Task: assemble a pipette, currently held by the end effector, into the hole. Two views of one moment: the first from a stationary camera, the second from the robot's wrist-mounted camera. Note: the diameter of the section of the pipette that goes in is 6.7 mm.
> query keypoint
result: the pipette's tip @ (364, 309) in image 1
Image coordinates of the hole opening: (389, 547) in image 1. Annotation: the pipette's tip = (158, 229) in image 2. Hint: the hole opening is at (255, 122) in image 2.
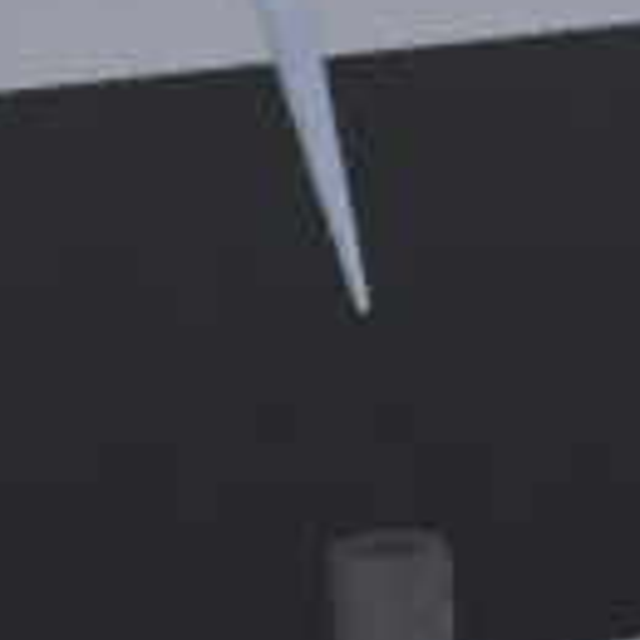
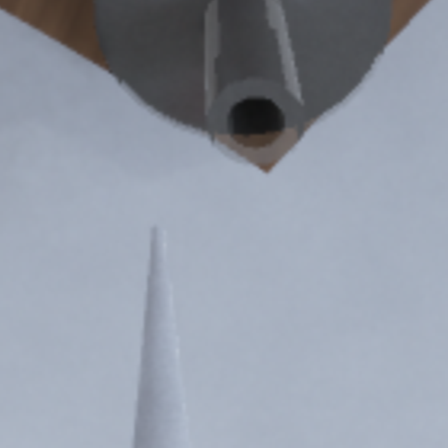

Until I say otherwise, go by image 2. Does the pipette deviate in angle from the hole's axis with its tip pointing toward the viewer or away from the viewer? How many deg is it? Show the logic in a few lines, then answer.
Tip at (158, 229)
30 mm back along its center line: (161, 426)
If it were straight, that would be at (149, 385)
The difference has a component of 43.8 px away from the viewer
At about 7.89 px/mm, that's 43.8 / 7.89 = 5.6 mm
Its rear end leans asin(5.6 / 30) = 11° that way, so its tip points toward the viewer
Answer: toward, 11°
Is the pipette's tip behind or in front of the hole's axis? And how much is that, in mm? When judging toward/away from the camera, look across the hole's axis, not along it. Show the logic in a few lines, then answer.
Image 2: tip at (158, 229), hole at (255, 122)
Image 1: tip at (364, 309), hole at (389, 547)
Let g be the gap along the axis, d the offset away from image 2's camera, and s the offset to the right in image 2
s ≈ -12.4 mm
In image 2 it looks 11.3 mm out along the axis: 0.42 g + 0.9 d + 0.09 s = 11.3
In image 1 it looks 27.4 mm out along the axis: 0.96 g + 0.02 d - 0.26 s = 27.4
Solving: g = 25.1 mm, d = 2.1 mm
Answer: behind, 2.1 mm
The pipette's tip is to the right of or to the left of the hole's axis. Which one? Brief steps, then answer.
Tip at (158, 229), hole at (255, 122)
Gap along the axis ≈ 24.9 mm
Pushed straight in, it lands at (163, 139)
Its miss has a component of 93.0 px to the left
Scale that way ≈ 7.47 px/mm
Offset = 93.0 / 7.47 = 12.4 mm
Answer: left
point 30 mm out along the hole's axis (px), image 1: (372, 289)
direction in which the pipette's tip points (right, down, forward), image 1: [0.19, 0.93, 0.32]
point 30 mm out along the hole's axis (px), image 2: (267, 232)
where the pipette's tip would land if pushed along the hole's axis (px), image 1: (377, 519)
